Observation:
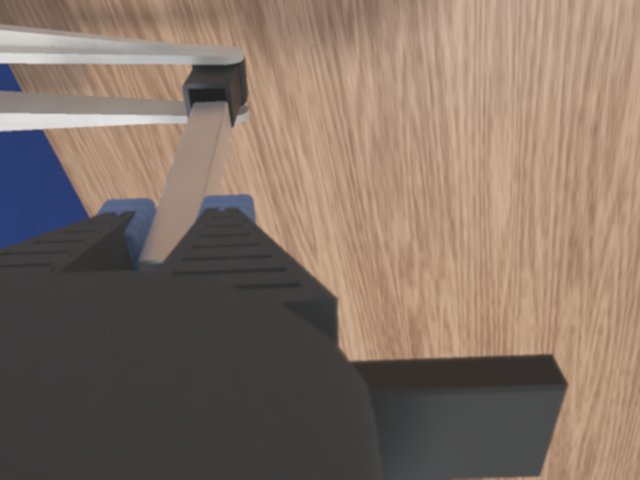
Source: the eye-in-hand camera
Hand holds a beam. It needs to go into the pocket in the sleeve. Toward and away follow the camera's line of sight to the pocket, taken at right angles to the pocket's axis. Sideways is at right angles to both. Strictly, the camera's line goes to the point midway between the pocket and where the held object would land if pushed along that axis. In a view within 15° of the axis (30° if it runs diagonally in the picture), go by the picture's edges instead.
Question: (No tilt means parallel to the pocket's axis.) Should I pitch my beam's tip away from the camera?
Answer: Yes.
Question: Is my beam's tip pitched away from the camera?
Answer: No.
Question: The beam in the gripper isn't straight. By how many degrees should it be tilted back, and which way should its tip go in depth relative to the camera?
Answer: 3°, tip away from the camera
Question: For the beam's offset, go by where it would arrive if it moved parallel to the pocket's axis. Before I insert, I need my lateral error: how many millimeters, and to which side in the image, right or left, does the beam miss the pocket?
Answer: 2 mm, right
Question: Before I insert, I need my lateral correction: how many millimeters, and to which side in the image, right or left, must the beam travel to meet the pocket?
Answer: 2 mm, left
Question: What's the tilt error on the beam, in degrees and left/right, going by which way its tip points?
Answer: 3° left
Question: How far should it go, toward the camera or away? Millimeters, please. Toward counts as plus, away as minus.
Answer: +2 mm
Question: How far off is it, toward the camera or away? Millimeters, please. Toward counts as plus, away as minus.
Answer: -2 mm
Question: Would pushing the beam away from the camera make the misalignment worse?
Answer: Yes
